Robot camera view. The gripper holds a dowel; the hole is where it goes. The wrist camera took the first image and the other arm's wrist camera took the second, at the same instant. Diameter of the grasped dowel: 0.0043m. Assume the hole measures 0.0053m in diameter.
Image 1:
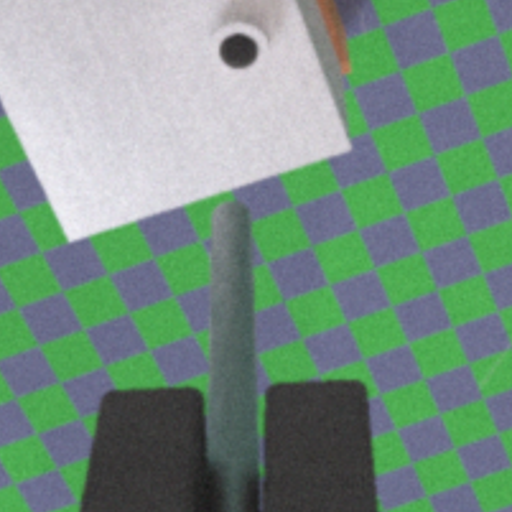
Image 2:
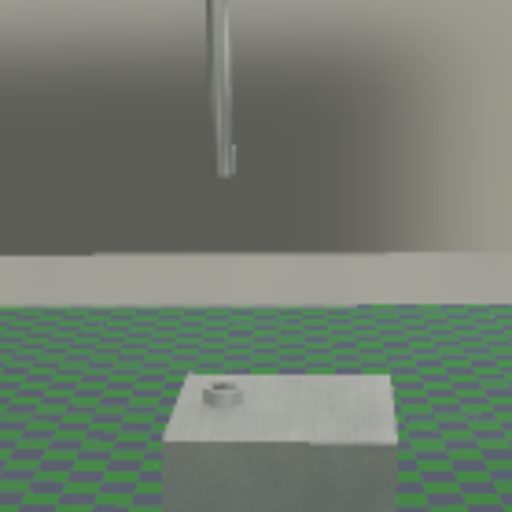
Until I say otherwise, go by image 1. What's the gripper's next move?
It's lined up and straight, so slide it straight in.

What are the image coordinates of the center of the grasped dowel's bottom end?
x=231, y=218

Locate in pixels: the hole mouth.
x=238, y=51

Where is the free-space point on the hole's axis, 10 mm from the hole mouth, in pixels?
x=237, y=84

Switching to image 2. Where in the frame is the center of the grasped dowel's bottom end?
x=222, y=175

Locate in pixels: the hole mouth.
x=223, y=386

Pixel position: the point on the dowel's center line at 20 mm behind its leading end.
x=219, y=70

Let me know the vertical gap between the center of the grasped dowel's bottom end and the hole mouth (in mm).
41.6

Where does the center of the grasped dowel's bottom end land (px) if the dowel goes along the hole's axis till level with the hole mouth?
x=225, y=386

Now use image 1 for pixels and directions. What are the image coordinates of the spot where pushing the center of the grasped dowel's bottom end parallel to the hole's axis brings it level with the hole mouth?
x=237, y=53

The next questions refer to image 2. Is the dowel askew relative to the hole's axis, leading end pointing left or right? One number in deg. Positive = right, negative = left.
1
